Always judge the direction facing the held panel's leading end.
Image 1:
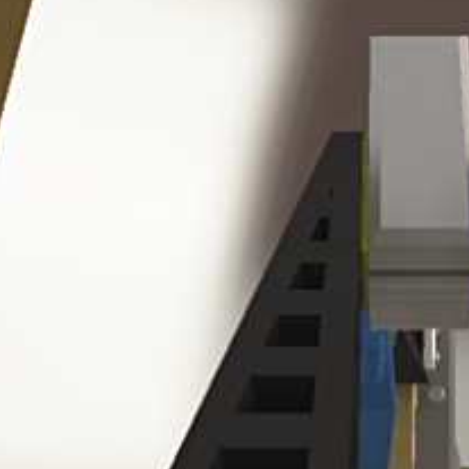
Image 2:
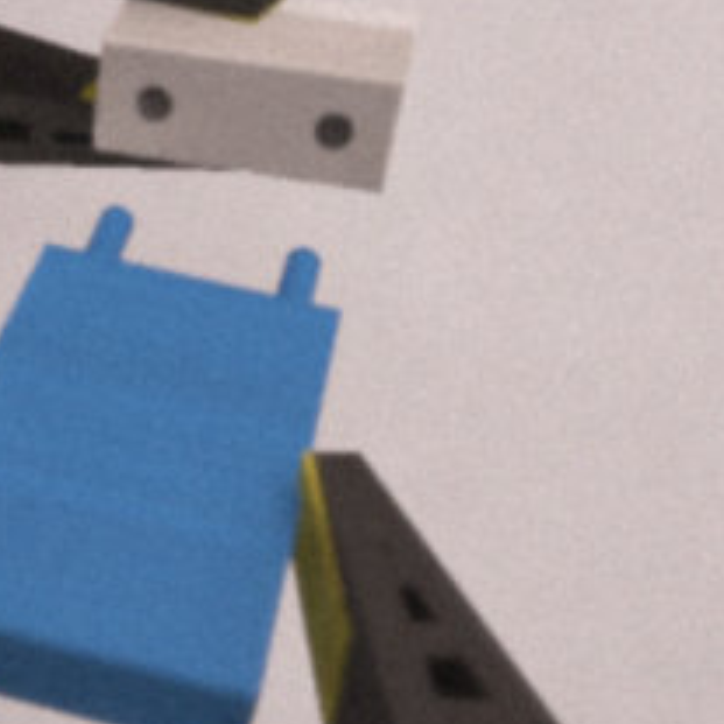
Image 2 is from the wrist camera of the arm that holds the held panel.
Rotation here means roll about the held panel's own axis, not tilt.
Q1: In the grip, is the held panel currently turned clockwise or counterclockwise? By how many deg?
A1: counterclockwise, 4.7°
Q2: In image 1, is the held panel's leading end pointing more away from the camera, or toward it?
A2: toward
